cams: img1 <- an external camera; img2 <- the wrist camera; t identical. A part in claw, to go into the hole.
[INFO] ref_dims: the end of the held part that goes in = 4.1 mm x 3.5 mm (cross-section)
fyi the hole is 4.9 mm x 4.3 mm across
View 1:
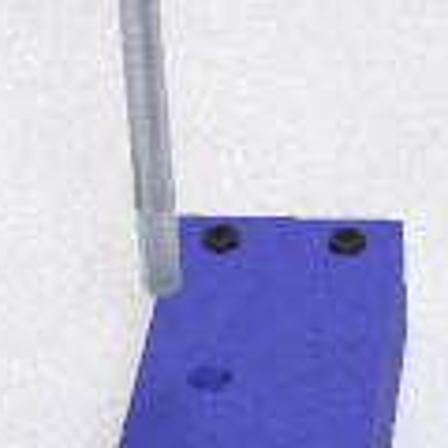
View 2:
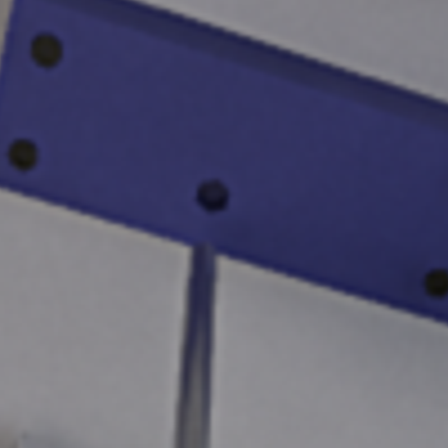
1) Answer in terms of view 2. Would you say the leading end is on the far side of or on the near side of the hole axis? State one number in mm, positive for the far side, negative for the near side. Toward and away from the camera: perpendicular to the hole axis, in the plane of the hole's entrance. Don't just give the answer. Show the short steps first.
View 2: leading end at x=202, y=256, hole at x=212, y=196
View 1: leading end at x=161, y=288, hole at x=209, y=378
Let g be the gap along the axis, d the offset away from view 2's camera, and s the offset to the right in view 2
s ≈ -0.9 mm
In view 2 it looks 7.4 mm out along the axis: 0.34 g + 0.94 d = 7.4
In view 1 it looks 9.1 mm out along the axis: 0.83 g - 0.03 d - 0.56 s = 9.1
Solving: g = 10.5 mm, d = 4.1 mm
Answer: 4.1
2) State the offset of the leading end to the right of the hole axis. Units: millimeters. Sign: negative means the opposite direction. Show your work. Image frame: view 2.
Leading end at x=202, y=256, hole at x=212, y=196
Gap along the axis ≈ 10.6 mm
Pushed straight in, it lands at x=204, y=225
Its miss has a component of 6.4 px left
Scale that way ≈ 7.42 px/mm
Offset = 6.4 / 7.42 = 0.9 mm
Answer: -0.9
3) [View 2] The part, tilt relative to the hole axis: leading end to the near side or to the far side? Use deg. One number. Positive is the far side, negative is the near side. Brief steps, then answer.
If it were straight, the part would be seen about 22° from end-on
It's seen about 22° from end-on
Its tail end leans 22 - 22 = 0°
Answer: 0
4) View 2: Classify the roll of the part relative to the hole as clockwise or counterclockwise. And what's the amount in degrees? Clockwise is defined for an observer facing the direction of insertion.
Can't tell exactly from this view: somewhere between 14° clockwise and 21° counterclockwise. A closer look or another angle would help.
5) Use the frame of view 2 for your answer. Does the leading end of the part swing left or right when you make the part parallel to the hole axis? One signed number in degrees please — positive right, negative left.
0
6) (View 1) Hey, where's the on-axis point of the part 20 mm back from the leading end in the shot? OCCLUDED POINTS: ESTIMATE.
x=147, y=114
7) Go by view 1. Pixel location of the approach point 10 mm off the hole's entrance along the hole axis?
x=203, y=294
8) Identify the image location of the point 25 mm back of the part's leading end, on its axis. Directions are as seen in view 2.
x=197, y=337
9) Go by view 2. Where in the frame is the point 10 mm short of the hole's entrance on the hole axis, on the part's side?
x=211, y=224
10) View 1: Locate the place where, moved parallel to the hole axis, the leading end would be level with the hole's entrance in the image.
x=169, y=378
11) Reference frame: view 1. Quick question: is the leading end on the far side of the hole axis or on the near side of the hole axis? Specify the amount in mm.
0.6 mm to the far side
